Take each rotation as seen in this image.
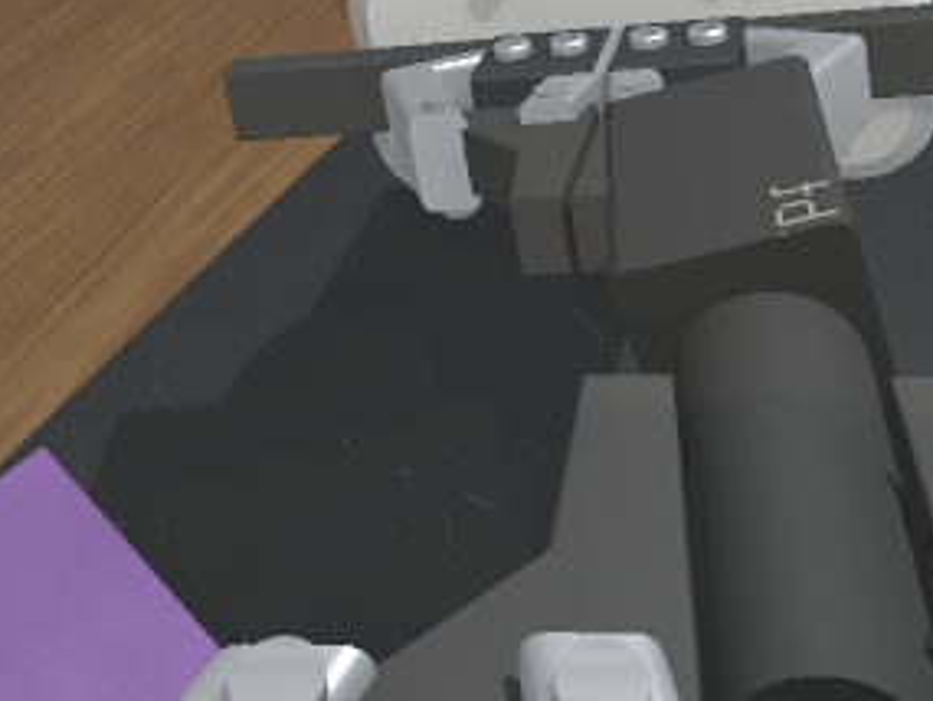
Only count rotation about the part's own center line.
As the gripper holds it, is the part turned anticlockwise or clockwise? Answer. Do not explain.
anticlockwise
